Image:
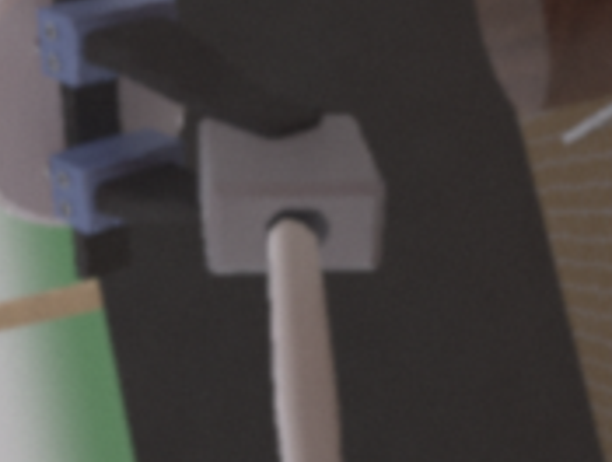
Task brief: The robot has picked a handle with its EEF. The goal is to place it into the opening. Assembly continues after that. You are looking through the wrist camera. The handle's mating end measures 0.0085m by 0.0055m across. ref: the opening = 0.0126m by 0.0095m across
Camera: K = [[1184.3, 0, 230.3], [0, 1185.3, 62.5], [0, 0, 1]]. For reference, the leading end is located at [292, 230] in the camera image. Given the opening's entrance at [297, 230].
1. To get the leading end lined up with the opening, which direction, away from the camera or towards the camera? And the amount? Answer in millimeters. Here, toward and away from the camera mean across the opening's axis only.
Away, 10 mm
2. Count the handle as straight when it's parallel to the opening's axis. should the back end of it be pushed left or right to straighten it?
right
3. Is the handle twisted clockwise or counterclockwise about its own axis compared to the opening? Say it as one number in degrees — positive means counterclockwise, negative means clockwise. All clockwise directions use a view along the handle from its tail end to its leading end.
-19
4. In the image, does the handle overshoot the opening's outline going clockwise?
Yes.
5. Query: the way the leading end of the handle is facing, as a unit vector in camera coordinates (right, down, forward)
[0.01, -0.33, 0.94]
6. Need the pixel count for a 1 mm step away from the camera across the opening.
4.6
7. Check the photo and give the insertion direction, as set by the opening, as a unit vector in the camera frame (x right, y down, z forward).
[-0.07, -0.33, 0.94]
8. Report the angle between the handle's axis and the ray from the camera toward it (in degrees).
27°
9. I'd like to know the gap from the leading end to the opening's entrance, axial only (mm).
18 mm
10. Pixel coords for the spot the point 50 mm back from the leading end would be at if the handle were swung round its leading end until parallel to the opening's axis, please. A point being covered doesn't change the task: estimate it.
[333, 397]
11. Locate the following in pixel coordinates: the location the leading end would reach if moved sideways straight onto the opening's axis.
[309, 275]
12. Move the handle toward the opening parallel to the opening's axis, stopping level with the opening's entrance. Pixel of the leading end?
[281, 187]
